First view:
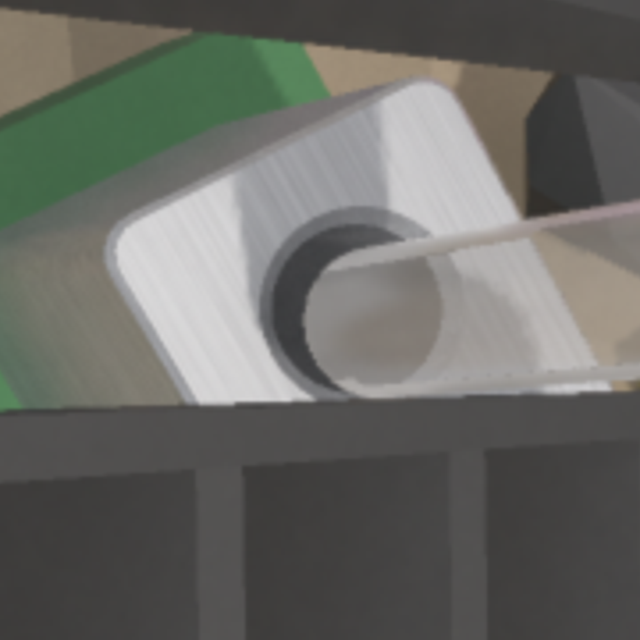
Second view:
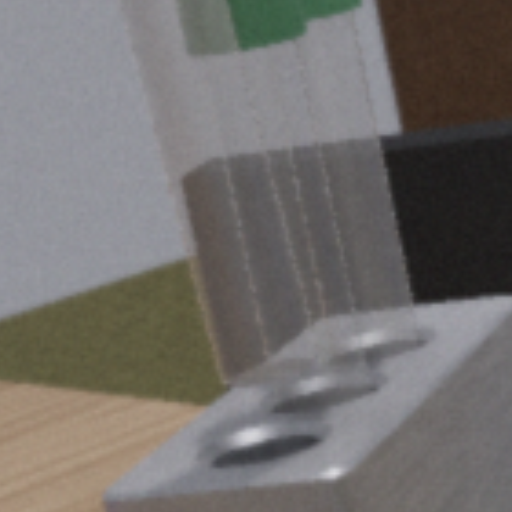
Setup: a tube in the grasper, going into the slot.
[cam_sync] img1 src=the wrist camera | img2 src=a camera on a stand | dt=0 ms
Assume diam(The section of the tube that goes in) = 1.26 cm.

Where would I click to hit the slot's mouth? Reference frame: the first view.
(365, 308)

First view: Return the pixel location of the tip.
(375, 323)

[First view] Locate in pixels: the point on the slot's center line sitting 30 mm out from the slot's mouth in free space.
(511, 296)

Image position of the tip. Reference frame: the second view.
(271, 372)

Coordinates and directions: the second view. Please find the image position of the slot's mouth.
(264, 443)

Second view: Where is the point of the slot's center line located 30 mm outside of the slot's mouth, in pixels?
(214, 218)

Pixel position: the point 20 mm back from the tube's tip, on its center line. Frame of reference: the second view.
(231, 222)

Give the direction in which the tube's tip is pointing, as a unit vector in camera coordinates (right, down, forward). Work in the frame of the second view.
[0.20, 0.95, 0.24]

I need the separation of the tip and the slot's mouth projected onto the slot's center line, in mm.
9.3

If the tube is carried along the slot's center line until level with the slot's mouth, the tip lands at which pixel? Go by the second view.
(286, 441)

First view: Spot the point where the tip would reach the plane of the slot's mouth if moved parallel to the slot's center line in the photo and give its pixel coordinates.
(334, 326)

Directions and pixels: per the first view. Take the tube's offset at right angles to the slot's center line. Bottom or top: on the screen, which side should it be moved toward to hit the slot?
top

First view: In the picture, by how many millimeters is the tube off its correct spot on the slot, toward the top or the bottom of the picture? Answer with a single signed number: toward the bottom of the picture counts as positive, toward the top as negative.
+1.3 mm

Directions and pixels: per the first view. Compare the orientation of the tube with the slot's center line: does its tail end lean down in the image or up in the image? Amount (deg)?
1 degree up

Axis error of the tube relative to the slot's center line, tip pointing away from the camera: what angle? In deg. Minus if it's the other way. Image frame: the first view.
-2

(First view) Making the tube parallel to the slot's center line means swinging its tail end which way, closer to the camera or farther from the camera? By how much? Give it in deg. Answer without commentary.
2 degrees closer

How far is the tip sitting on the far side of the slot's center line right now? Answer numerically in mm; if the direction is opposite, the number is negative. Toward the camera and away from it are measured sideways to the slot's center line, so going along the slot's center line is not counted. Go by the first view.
-2.8

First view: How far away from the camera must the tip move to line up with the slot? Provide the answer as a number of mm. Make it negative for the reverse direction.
+2.8
